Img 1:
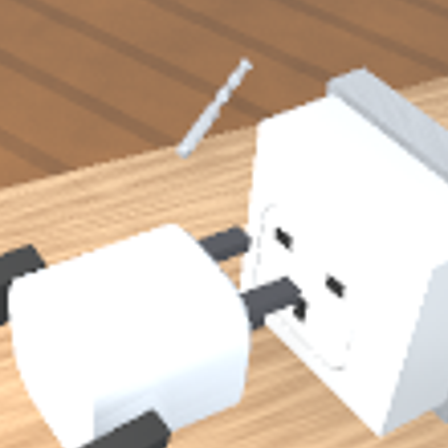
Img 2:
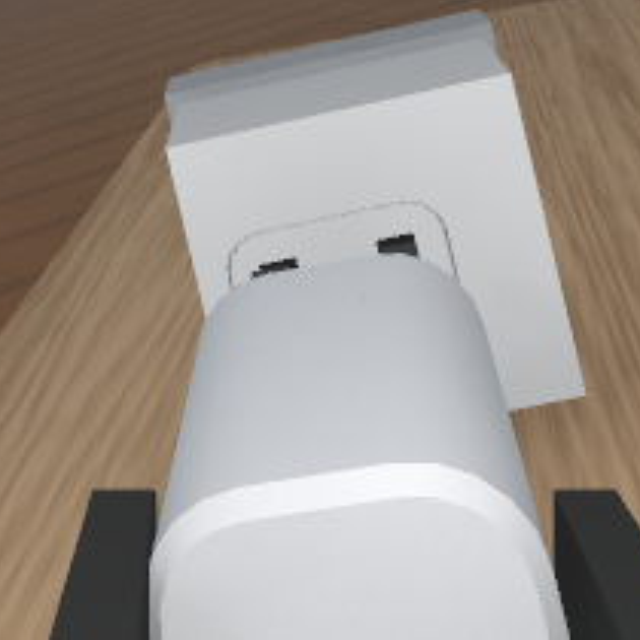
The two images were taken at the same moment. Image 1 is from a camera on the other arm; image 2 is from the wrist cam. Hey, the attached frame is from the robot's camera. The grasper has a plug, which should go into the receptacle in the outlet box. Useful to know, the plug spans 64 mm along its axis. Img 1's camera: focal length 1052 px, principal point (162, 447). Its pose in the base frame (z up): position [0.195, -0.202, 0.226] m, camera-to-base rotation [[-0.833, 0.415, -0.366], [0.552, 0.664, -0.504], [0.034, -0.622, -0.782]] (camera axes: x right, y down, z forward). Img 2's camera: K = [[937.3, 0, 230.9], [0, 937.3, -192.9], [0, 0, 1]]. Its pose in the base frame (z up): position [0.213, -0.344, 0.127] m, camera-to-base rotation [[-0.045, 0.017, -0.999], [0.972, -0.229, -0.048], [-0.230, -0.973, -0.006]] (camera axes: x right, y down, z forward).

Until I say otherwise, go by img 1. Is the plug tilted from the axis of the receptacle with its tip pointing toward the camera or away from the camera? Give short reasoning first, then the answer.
If it were straight, the plug would be seen about 60° from end-on
It's seen about 62° from end-on
Its tail end leans 62 - 60 = 2° away from the camera, so its tip points toward the camera
Answer: toward

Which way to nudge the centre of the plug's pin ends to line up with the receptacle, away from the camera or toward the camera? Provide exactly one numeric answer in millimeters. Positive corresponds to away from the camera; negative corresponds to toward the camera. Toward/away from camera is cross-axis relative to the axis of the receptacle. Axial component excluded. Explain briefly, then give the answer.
Img 1: tip at (265, 290), receptacle at (303, 288)
Img 2: tip at (348, 320), receptacle at (350, 311)
Let g be the gap along the axis, d the offset away from img 1's camera, and s the offset downward in img 1
s ≈ -3.9 mm
In img 1 it looks 9.1 mm out along the axis: 0.85 g + 0.53 d = 9.1
In img 2 it looks -0.5 mm across the axis (right is positive): -0.55 d + 0.84 s = -0.5
Solving: g = 13.9 mm, d = -5.0 mm
Answer: +5.0

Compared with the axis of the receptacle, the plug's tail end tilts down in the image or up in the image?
up

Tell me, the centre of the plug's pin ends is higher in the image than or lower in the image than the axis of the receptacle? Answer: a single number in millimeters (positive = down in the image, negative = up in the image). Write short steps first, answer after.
Tip at (265, 290), receptacle at (303, 288)
Gap along the axis ≈ 13.8 mm
Pushed straight in, it lands at (307, 271)
Its miss has a component of 14.5 px up in the image
Scale that way ≈ 3.74 px/mm
Offset = 14.5 / 3.74 = 3.9 mm
Answer: -3.9
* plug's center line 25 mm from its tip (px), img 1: (183, 322)
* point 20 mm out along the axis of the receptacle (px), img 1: (244, 316)
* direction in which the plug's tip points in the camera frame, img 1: [0.86, -0.38, 0.33]
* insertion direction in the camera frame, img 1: [0.83, -0.42, 0.37]
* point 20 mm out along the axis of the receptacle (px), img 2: (360, 379)
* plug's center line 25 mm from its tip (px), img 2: (352, 423)
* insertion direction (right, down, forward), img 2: [0.05, -0.02, 1.00]
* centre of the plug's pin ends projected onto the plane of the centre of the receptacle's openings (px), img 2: (342, 278)

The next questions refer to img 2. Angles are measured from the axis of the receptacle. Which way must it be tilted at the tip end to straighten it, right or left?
left
